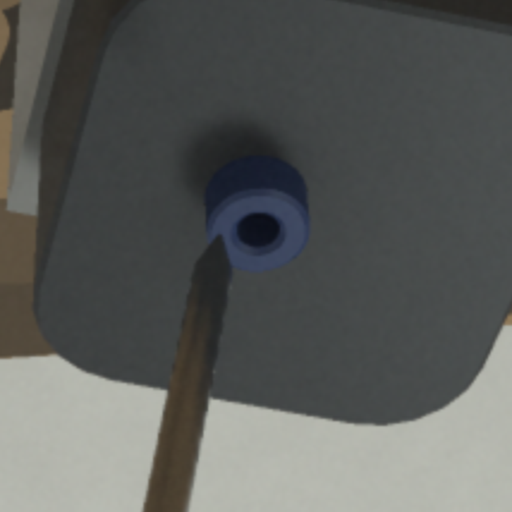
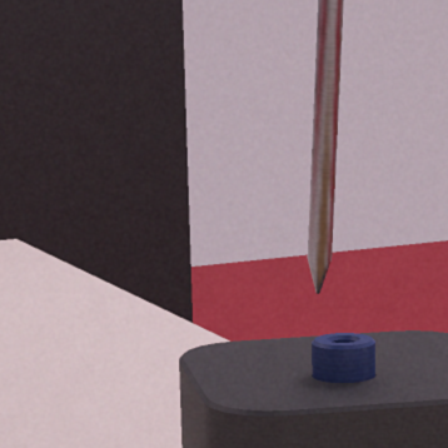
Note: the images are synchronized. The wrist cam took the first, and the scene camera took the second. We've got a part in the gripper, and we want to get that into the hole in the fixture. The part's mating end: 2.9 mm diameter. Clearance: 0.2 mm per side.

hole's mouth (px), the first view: (258, 233)
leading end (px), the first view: (219, 236)
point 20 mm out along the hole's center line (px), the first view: (270, 406)
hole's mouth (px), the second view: (343, 339)
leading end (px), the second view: (318, 293)
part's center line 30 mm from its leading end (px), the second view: (328, 45)
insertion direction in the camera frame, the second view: [0.02, 0.97, 0.23]
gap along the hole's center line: 6.9 mm
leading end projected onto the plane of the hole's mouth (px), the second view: (318, 348)
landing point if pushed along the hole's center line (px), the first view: (217, 180)

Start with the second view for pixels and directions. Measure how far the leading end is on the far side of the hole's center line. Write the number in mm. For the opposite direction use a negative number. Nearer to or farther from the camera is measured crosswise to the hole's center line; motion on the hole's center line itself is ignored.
-5.2

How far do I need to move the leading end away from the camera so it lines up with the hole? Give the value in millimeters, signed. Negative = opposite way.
5.2

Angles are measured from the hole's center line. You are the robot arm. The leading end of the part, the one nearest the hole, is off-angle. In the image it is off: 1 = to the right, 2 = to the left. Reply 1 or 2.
2

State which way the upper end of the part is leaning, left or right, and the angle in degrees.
Right, 3 degrees

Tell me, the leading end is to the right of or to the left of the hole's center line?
left

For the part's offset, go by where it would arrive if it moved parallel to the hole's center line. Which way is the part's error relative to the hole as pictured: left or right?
Left

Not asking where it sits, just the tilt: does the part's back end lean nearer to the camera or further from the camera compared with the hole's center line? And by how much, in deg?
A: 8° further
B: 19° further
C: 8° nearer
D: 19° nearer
C

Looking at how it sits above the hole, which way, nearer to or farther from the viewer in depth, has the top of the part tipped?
Toward the viewer

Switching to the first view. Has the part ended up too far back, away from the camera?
No

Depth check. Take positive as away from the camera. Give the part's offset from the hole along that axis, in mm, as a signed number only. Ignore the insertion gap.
-5.3
